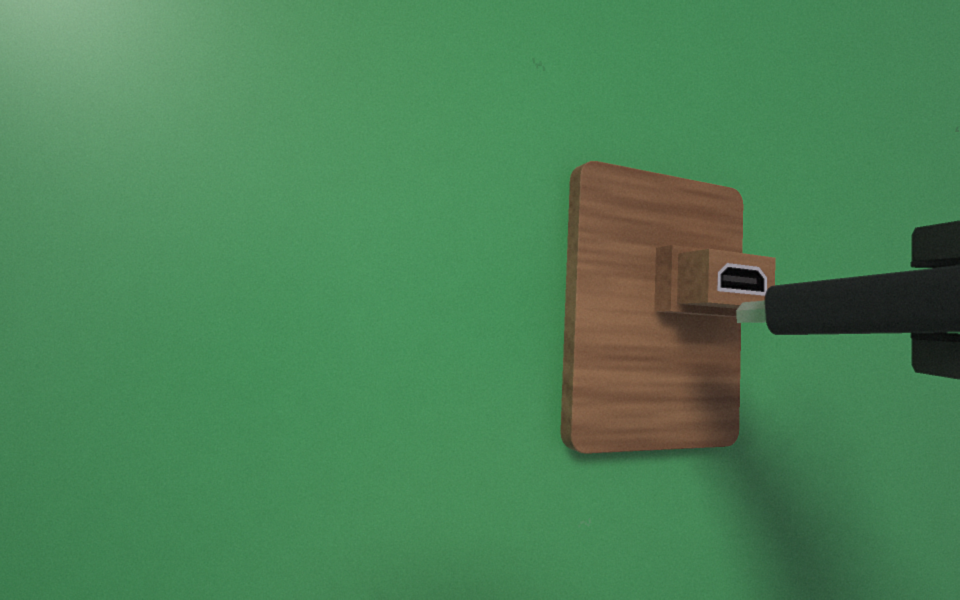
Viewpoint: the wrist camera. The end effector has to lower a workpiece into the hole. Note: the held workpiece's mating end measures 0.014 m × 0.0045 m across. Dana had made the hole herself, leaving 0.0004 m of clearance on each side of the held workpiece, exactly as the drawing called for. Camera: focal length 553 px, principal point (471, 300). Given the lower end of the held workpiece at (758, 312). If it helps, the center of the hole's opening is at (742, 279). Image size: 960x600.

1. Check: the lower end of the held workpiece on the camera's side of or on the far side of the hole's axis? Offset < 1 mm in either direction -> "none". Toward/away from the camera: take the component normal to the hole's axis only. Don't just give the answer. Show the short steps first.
Tip at (758, 312), hole at (742, 279)
Gap along the axis ≈ 9.0 mm
Pushed straight in, it lands at (725, 313)
Its miss has a component of 19.5 px towards the camera
Scale that way ≈ 3.02 px/mm
Offset = 19.5 / 3.02 = 6.5 mm
Answer: camera's side
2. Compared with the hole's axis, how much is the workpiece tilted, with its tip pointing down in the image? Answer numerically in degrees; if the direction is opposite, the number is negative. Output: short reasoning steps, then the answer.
Tip at (758, 312)
30 mm back along its center line: (906, 303)
If it were straight, that would be at (906, 309)
The difference has a component of 6.1 px up in the image
At about 5.71 px/mm, that's 6.1 / 5.71 = 1.1 mm
Its tail end leans asin(1.1 / 30) = 2° that way, so its tip points down in the image
Answer: 2
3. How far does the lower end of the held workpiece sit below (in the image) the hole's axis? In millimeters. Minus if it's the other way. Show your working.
Tip at (758, 312), hole at (742, 279)
Gap along the axis ≈ 9.0 mm
Pushed straight in, it lands at (725, 313)
Its miss has a component of 32.8 px down in the image
Scale that way ≈ 4.12 px/mm
Offset = 32.8 / 4.12 = 8.0 mm
Answer: 8.0
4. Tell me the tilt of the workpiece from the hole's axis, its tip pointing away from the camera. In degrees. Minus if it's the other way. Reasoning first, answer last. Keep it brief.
If it were straight, the workpiece would be seen about 50° from end-on
It's seen about 51° from end-on
Its tail end leans 51 - 50 = 1° away from the camera, so its tip points towards the camera
Answer: -1
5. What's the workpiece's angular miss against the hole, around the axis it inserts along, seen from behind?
4 degrees counterclockwise
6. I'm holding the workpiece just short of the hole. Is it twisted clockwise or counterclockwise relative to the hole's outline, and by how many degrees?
Counterclockwise, 4 degrees.
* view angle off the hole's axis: 49 degrees
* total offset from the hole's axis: 10.2 mm
